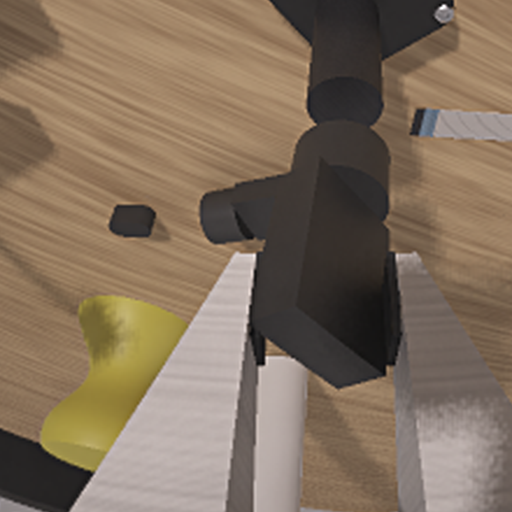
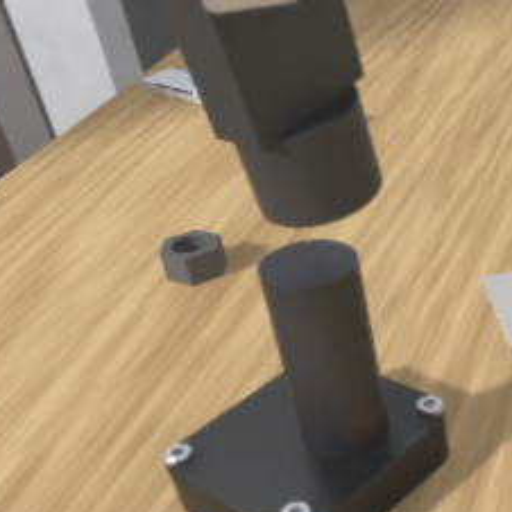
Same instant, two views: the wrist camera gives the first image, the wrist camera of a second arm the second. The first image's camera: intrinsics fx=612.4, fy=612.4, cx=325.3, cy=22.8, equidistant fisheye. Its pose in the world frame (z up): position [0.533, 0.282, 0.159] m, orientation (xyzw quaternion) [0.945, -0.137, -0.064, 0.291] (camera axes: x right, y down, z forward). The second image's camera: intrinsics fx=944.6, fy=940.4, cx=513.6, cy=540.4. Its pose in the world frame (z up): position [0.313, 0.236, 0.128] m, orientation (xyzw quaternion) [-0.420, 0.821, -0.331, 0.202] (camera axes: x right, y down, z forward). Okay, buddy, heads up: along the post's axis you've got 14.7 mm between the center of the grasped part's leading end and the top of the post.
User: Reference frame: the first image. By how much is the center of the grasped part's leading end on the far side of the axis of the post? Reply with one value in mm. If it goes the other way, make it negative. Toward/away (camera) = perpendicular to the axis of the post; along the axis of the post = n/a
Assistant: 5.9
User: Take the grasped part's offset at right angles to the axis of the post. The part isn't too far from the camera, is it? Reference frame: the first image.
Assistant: Yes, it is.
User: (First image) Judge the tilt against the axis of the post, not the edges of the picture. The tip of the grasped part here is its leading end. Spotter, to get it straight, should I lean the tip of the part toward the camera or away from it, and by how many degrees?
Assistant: Toward the camera, 7°
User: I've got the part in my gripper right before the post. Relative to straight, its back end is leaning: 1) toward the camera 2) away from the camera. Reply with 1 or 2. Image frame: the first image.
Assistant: 1
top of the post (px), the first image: (344, 106)
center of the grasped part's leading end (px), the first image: (342, 158)
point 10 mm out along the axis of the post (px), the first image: (344, 130)
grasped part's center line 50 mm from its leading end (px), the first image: (324, 305)
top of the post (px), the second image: (308, 263)
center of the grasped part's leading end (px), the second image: (321, 193)
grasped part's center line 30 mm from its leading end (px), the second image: (271, 45)
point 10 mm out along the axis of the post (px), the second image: (298, 219)
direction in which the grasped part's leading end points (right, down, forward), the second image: [0.16, 0.64, 0.75]
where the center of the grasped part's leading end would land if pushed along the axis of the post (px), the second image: (334, 258)
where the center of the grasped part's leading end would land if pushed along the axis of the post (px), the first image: (343, 121)
